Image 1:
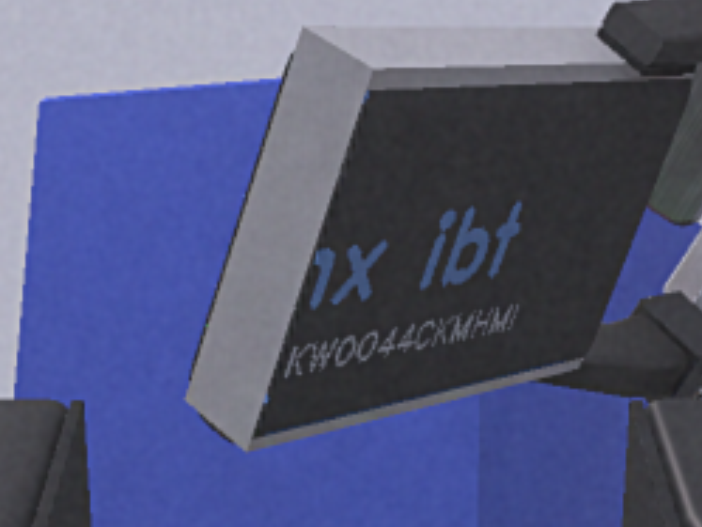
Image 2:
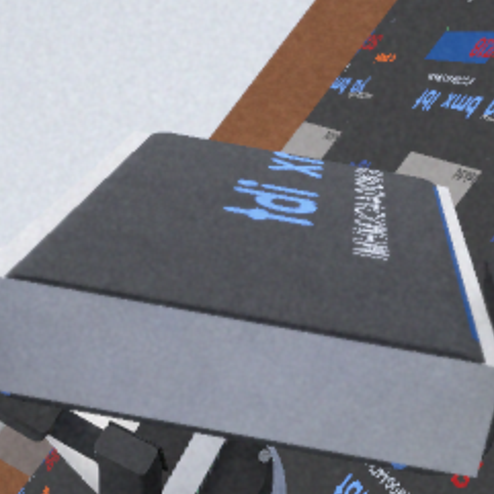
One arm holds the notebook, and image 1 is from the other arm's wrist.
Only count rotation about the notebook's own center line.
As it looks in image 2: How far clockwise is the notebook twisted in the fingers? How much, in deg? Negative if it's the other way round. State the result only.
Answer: 12

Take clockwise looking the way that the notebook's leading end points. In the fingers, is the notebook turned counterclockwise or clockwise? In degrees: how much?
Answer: 12° clockwise

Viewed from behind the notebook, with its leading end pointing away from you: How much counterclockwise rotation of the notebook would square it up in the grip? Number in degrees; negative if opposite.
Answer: 12

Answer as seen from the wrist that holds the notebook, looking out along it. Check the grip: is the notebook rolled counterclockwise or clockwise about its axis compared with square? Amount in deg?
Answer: 12° clockwise
